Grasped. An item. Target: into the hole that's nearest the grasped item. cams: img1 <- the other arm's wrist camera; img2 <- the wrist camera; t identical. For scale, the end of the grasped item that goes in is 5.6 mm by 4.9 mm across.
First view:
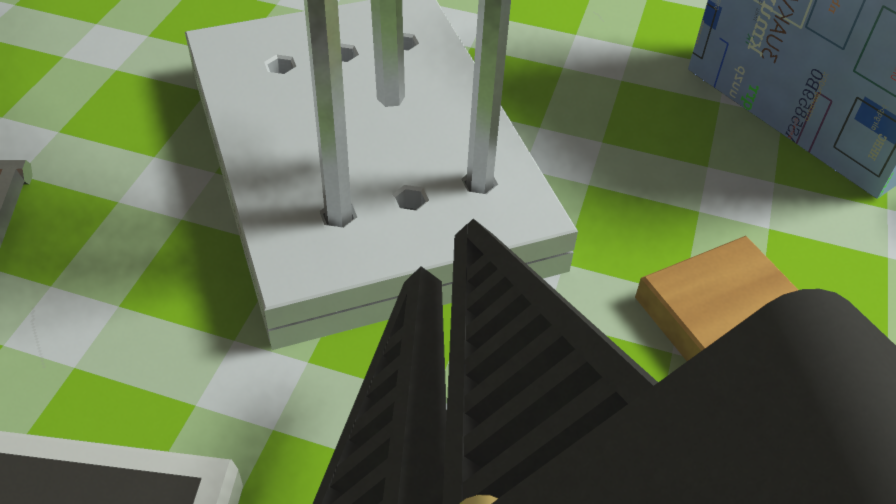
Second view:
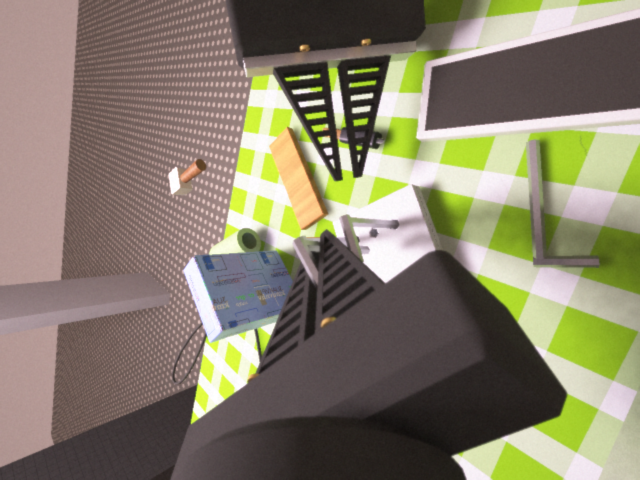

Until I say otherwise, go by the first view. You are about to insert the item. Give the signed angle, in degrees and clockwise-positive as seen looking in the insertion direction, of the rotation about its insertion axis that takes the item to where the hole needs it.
+19°
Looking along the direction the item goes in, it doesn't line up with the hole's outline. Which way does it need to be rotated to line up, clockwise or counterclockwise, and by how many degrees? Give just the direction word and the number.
clockwise 19
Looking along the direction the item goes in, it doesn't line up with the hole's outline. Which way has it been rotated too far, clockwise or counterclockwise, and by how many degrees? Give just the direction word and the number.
counterclockwise 19
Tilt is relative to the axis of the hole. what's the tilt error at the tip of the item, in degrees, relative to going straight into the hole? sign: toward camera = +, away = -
-5°
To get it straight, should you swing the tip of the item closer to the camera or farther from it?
closer
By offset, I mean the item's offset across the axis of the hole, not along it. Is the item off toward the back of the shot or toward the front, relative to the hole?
Toward the back
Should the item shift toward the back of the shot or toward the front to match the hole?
Toward the front
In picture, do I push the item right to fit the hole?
Yes
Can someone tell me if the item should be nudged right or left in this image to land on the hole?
It should be nudged right.
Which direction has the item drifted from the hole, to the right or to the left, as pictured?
It has drifted to the left.
